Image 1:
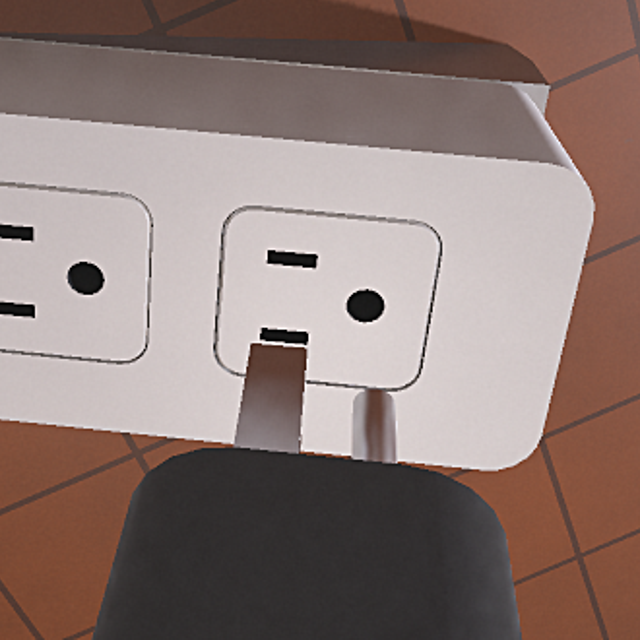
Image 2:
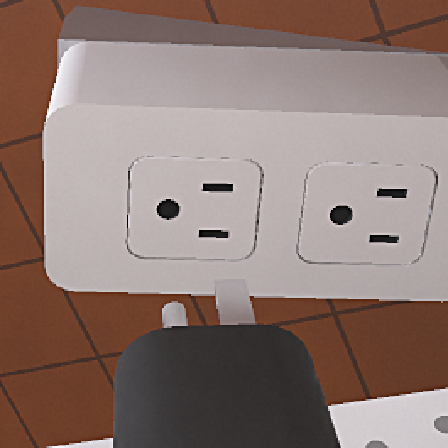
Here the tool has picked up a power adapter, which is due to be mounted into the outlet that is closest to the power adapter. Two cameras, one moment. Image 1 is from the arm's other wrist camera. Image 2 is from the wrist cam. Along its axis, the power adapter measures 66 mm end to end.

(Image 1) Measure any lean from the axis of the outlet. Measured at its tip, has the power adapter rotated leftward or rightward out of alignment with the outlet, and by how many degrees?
Rightward, 3°
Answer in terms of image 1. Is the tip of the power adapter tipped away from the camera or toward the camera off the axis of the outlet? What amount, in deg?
Toward, 5 degrees
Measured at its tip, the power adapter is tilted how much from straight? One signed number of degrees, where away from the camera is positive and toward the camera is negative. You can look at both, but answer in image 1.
-5°
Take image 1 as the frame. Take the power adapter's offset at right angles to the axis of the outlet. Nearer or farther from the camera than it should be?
nearer
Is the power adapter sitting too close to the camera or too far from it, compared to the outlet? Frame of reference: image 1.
Too close
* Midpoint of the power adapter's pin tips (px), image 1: (322, 397)
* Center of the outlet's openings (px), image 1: (324, 302)
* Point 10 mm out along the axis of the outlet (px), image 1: (324, 340)
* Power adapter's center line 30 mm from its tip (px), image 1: (307, 630)
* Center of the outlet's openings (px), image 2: (193, 210)
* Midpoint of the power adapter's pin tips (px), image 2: (202, 309)
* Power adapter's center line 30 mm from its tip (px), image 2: (219, 417)
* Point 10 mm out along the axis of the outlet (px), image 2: (195, 236)
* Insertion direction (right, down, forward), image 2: [-0.02, -0.39, 0.92]
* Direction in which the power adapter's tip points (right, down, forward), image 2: [-0.07, -0.30, 0.95]
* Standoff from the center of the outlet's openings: 28 mm
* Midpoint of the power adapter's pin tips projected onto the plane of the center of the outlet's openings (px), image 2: (196, 225)
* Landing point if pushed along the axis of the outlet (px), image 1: (320, 275)
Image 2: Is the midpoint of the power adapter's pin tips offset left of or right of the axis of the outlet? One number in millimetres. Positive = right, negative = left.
0
